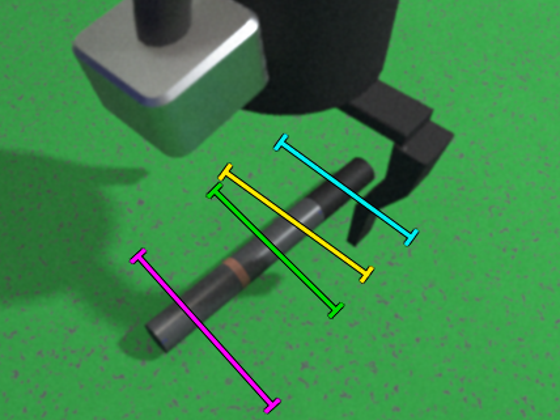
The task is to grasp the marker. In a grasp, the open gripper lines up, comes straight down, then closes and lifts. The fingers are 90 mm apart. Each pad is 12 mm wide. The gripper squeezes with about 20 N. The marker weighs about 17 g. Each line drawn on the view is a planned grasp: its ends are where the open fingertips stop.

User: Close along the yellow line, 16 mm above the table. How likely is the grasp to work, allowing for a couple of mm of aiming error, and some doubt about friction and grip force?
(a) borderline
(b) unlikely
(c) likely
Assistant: b
